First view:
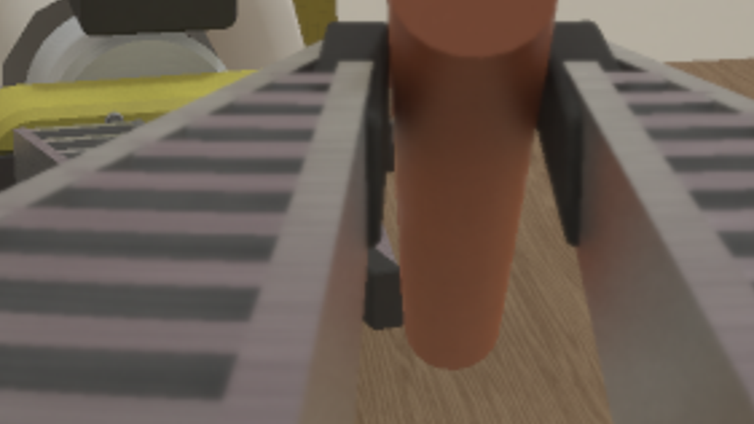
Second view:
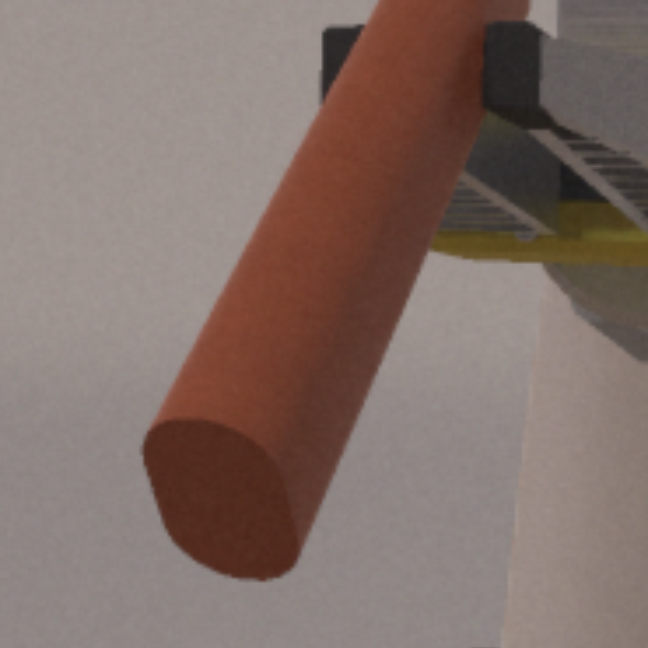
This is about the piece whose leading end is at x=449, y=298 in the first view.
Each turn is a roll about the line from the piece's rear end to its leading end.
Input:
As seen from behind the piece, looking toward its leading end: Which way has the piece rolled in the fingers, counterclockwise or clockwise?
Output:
Counterclockwise
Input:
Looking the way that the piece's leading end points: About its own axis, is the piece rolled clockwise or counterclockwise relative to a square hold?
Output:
Counterclockwise
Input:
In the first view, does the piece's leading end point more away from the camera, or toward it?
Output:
Away
